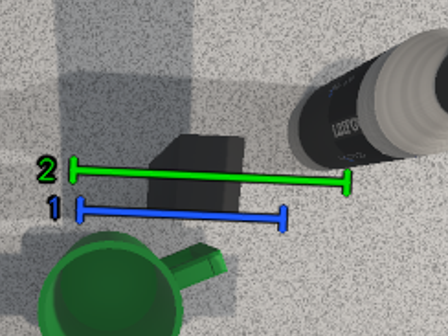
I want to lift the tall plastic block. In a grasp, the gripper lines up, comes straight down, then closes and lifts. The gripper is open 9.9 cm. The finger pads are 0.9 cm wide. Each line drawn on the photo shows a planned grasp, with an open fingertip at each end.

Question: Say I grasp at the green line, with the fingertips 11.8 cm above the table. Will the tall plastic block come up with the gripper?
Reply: No.
